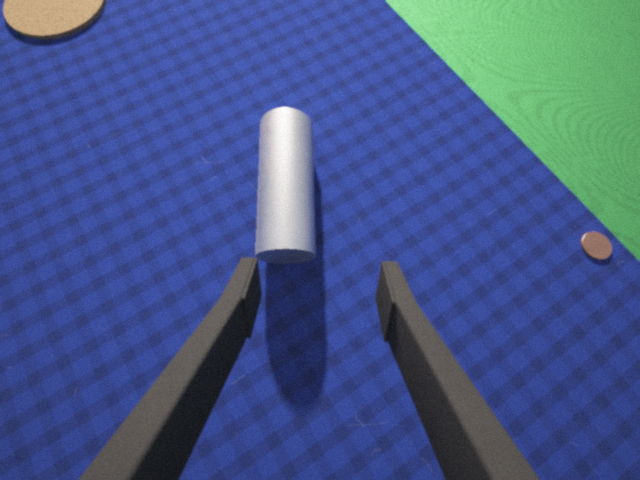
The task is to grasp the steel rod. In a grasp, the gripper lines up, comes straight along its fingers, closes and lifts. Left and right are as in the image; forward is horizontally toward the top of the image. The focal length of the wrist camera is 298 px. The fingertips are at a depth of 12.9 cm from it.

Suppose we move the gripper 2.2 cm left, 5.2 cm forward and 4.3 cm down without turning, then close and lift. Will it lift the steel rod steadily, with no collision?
No

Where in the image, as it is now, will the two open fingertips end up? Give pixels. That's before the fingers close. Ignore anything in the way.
(242, 207) and (325, 209)

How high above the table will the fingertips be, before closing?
4.3 cm
